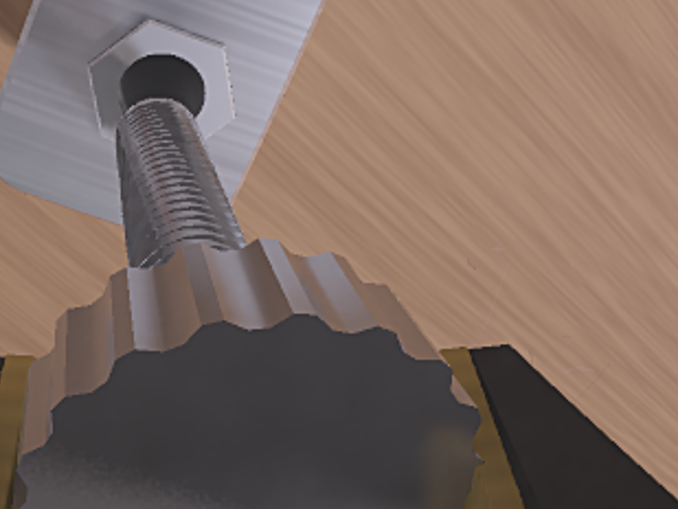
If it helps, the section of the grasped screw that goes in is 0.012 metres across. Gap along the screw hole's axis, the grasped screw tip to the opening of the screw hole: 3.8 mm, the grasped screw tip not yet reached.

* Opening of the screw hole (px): [161, 93]
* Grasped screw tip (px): [157, 135]
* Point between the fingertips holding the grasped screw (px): [237, 395]
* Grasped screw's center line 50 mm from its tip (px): [198, 298]
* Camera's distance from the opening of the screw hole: 13.1 cm
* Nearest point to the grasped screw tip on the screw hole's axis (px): [161, 104]
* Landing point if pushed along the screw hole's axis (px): [157, 124]
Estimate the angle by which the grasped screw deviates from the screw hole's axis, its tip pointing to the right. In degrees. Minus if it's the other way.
-4
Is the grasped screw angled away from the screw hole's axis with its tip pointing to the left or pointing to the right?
Left
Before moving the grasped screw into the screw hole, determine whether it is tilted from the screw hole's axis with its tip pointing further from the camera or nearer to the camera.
Further
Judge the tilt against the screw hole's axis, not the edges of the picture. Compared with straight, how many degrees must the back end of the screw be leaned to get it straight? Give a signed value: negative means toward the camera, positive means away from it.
+9°
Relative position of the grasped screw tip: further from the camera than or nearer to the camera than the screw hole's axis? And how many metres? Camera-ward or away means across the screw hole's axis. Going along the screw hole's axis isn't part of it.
Further, 0.0049 m
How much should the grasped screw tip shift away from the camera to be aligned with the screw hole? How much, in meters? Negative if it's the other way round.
-0.0049
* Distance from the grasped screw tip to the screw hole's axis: 0.0049 m
